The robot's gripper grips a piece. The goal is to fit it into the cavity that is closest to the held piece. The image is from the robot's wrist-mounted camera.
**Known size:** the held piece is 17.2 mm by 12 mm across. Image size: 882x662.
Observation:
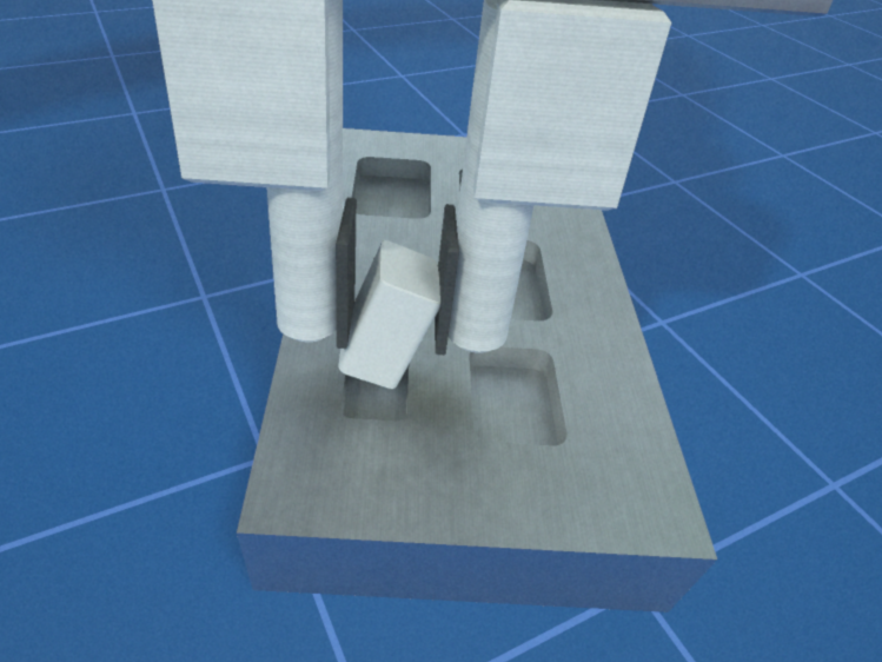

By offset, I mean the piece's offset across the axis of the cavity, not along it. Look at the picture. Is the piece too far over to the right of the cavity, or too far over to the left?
left

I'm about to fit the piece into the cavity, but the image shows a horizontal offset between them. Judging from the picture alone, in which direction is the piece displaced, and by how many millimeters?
Left, 2 mm.

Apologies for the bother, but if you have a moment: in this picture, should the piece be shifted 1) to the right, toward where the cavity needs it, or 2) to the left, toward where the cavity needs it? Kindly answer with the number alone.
1

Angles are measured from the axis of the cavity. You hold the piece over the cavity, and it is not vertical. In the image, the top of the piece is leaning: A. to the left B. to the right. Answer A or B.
B

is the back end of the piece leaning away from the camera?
yes

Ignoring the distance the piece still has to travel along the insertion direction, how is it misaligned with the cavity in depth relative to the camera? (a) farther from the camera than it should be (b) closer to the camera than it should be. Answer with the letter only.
a

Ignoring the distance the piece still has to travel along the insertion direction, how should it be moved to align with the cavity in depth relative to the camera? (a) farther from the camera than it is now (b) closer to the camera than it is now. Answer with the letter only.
b
